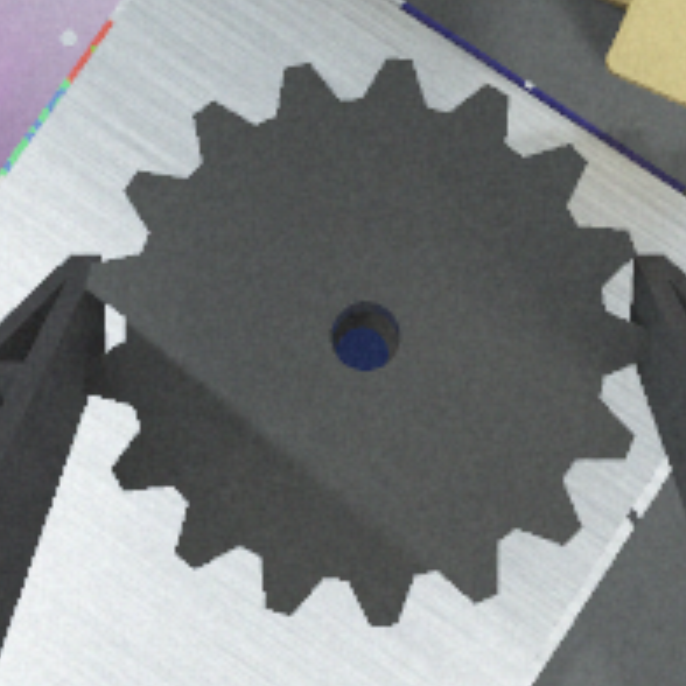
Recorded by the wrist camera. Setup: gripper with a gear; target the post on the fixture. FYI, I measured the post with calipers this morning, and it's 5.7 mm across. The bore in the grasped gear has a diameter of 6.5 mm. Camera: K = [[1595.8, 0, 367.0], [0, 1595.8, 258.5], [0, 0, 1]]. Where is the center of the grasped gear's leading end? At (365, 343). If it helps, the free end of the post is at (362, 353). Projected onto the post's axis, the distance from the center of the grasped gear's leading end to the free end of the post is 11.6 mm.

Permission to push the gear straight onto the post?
Yes. It's lined up and straight, so slide it straight on.
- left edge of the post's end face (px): (335, 353)
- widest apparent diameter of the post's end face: 52 px
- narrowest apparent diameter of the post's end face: 52 px
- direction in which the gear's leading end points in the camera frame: [0.00, 0.11, 0.99]
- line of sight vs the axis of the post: 3°
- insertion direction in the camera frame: [0.00, 0.11, 0.99]
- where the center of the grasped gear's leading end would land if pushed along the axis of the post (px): (365, 349)
